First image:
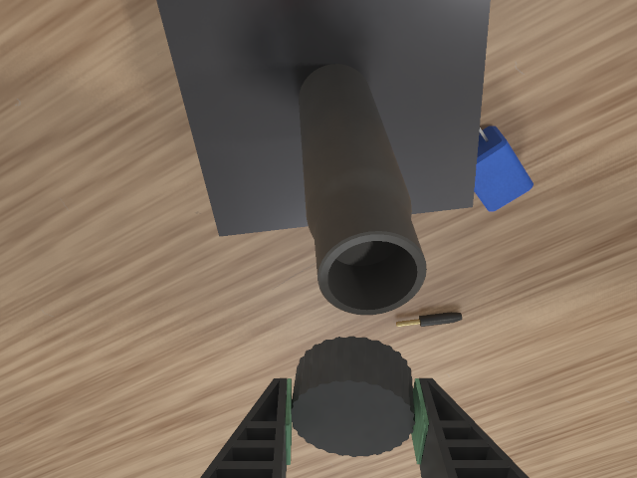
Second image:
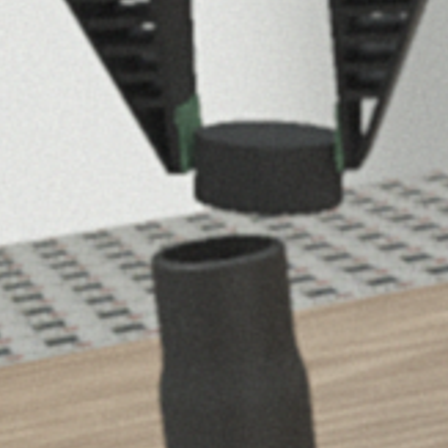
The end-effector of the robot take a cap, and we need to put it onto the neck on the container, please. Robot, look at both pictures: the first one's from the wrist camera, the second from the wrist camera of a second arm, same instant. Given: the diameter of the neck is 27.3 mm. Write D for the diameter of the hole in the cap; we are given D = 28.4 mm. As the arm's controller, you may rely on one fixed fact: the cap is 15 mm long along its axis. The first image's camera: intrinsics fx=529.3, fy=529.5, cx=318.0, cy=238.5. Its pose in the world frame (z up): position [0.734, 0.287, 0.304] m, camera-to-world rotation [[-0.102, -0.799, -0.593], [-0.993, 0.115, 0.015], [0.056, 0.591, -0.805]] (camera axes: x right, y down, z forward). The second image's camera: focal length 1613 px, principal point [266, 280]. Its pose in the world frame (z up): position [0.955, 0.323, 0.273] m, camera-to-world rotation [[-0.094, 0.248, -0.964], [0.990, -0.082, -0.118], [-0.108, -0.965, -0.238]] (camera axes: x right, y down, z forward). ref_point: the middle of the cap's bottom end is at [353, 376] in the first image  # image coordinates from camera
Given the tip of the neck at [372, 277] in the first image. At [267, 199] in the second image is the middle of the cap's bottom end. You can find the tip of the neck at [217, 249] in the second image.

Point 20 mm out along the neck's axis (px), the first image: [385, 336]
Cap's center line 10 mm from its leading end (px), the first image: [352, 406]
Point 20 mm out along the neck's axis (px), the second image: [205, 149]
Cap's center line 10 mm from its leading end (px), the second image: [269, 154]
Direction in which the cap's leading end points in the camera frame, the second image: [-0.03, 0.96, 0.27]
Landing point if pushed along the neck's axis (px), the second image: [269, 210]
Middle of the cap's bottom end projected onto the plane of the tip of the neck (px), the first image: [352, 369]

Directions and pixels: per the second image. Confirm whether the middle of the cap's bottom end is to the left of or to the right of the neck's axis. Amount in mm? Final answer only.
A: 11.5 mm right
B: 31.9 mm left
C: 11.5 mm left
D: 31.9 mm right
A

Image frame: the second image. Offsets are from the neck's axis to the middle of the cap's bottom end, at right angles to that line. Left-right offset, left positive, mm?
-11.5 mm

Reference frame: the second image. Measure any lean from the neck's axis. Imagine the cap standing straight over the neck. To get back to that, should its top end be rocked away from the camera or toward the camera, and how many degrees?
Away from the camera, 2 degrees.

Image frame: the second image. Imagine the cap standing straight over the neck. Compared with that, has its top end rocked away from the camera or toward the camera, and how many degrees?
Toward the camera, 2 degrees.

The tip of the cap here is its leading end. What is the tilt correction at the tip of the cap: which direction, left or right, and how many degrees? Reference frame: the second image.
Right, 8°

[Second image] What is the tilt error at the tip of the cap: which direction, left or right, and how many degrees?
Left, 8°

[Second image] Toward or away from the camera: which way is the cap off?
Away from the camera

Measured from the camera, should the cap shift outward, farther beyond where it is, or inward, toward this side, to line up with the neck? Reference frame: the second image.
Inward

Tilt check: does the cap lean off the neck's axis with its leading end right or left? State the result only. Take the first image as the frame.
Right

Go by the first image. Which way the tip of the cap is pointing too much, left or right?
It points too much to the right.
